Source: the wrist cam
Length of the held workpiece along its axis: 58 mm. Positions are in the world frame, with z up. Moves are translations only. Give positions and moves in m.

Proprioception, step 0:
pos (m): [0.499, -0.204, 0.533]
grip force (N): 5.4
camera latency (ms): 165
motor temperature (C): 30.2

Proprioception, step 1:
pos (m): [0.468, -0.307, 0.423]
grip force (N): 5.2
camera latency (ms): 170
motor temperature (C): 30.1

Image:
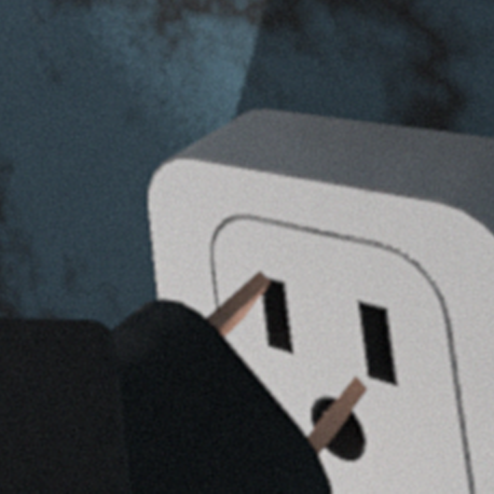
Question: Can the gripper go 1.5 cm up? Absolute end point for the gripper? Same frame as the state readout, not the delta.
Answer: [0.468, -0.307, 0.438]

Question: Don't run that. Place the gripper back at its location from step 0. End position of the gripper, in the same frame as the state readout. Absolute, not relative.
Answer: [0.499, -0.204, 0.533]
